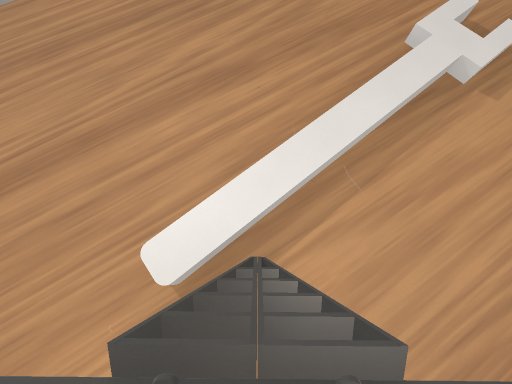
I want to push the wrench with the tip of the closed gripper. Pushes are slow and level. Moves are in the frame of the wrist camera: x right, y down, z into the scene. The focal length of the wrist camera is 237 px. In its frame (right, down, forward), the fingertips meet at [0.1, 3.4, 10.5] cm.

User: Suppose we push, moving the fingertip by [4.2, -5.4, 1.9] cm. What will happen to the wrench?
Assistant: It slides along with almost no turn.
